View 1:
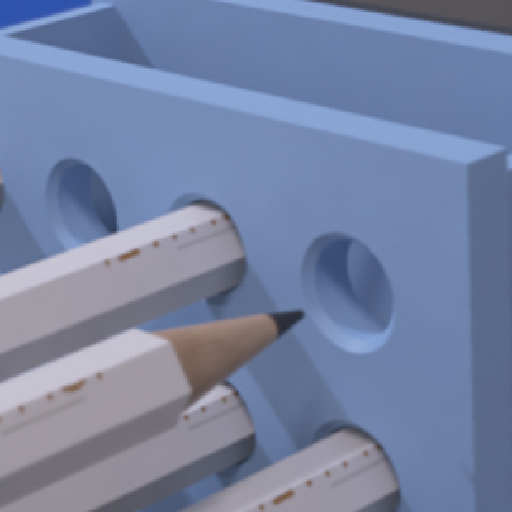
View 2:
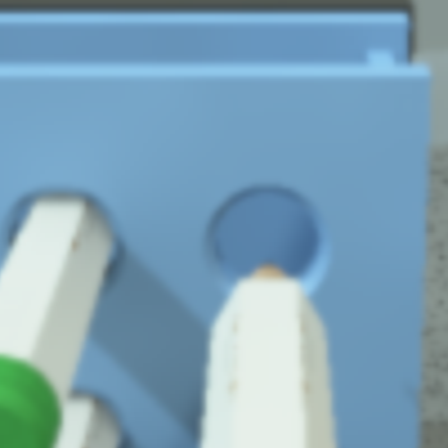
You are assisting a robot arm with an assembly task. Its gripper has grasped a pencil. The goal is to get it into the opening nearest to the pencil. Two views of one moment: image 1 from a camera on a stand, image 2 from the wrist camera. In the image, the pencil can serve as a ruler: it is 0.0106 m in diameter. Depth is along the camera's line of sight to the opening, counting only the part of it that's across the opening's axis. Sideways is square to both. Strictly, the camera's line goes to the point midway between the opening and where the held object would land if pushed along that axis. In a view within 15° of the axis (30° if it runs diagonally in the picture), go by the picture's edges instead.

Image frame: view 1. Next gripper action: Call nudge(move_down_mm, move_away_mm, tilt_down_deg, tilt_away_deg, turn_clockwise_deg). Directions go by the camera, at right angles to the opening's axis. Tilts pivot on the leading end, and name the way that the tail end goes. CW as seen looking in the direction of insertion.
nudge(-0.1, 0.2, 0, 0, 0)
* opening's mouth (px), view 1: x=346, y=293
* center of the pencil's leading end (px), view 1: x=301, y=313
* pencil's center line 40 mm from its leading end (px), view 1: x=8, y=441
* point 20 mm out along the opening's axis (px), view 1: x=215, y=350
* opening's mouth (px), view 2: x=267, y=248
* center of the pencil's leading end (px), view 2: x=268, y=267
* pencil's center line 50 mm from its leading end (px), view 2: x=268, y=435
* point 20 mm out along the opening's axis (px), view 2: x=266, y=301
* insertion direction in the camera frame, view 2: [0.00, -0.44, 0.90]
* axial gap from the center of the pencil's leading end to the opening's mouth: 7.4 mm
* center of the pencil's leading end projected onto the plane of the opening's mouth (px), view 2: x=268, y=248
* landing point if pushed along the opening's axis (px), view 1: x=348, y=293
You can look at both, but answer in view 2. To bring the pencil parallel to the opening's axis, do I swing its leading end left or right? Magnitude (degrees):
0°
